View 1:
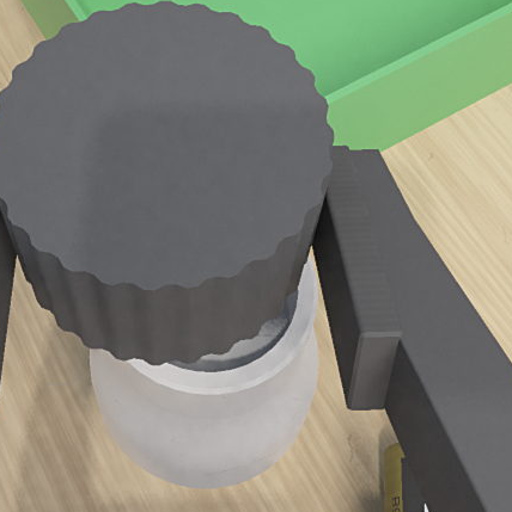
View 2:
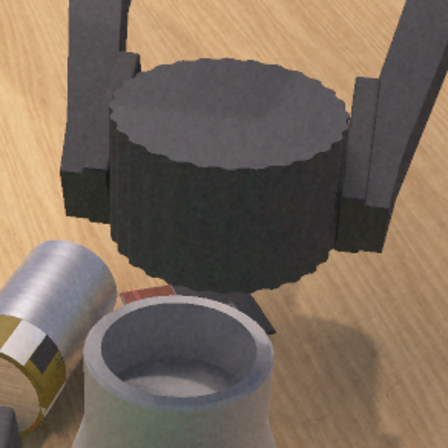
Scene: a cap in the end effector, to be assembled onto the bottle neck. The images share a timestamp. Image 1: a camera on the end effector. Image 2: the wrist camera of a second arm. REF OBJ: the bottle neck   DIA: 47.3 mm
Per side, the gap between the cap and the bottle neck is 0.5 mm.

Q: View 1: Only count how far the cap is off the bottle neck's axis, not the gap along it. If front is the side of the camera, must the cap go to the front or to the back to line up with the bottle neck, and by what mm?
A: To the back, 3 mm.
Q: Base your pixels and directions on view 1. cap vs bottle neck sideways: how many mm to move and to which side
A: 9 mm, right
